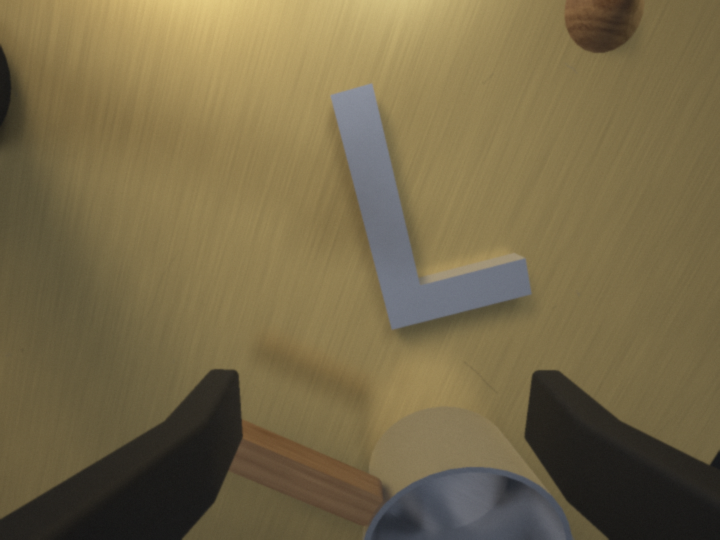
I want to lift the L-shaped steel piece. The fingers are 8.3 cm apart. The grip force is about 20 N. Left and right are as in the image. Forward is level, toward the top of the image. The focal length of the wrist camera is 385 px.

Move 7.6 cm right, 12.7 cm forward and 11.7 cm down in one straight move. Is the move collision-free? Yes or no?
Yes

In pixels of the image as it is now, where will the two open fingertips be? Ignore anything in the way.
[437, 51] and [597, 54]

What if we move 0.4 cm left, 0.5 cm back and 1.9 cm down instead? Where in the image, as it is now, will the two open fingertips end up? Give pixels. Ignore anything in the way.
[246, 386] and [489, 386]

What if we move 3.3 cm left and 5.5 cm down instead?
[199, 332] and [395, 333]

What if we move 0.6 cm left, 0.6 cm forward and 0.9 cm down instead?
[228, 370] and [498, 371]

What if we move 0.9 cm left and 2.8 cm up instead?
[162, 482] and [545, 480]

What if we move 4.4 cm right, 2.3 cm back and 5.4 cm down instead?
[380, 381] and [567, 381]
